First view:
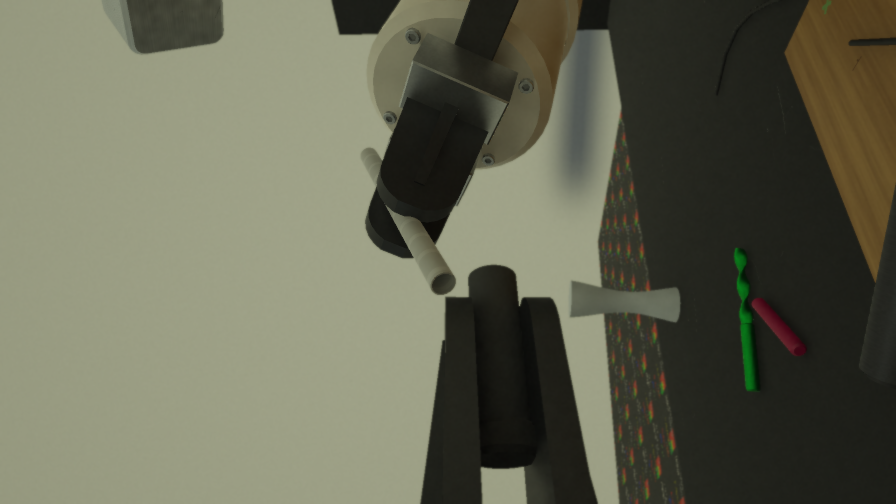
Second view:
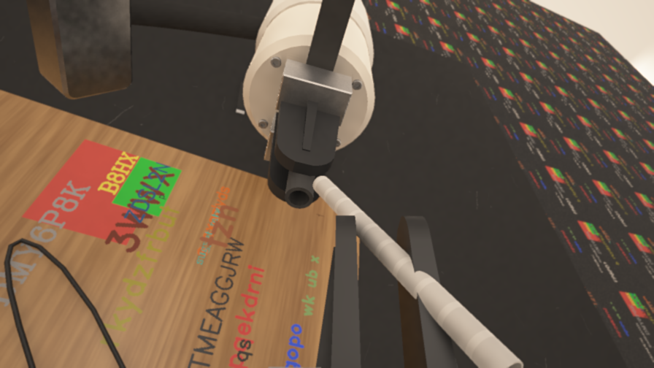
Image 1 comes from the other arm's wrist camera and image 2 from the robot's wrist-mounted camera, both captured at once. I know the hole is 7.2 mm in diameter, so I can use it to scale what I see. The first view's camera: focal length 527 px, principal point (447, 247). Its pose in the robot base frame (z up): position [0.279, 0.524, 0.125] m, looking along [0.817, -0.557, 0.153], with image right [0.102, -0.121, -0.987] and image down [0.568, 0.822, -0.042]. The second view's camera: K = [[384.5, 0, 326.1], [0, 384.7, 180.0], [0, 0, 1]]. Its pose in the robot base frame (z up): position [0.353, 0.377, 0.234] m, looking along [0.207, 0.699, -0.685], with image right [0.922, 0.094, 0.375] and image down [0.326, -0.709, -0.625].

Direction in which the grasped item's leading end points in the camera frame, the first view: [0.33, 0.50, -0.80]
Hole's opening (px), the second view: (298, 198)
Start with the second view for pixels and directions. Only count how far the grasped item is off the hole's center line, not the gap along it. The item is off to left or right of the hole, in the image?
Right
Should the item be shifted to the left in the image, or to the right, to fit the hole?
It should be shifted to the left.
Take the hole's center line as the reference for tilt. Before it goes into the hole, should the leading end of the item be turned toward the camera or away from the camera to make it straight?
toward
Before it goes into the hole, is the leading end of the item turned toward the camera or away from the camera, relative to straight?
away
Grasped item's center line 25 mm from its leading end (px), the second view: (356, 219)
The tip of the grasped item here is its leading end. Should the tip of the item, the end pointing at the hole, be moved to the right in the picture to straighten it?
Yes
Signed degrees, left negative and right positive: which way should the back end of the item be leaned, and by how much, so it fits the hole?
-24°
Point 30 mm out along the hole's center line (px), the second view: (290, 266)
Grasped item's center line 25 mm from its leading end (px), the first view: (412, 230)
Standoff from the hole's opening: 1.9 mm
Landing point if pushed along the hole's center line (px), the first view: (443, 291)
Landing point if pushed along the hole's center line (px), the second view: (321, 180)
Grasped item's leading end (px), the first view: (443, 283)
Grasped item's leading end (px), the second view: (321, 184)
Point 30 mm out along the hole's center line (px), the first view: (485, 174)
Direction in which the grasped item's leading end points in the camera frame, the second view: [-0.41, -0.40, 0.82]
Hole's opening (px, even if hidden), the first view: (492, 278)
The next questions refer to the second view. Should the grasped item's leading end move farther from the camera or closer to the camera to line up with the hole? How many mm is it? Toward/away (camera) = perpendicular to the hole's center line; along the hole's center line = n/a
9.0 mm farther
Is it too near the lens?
Yes
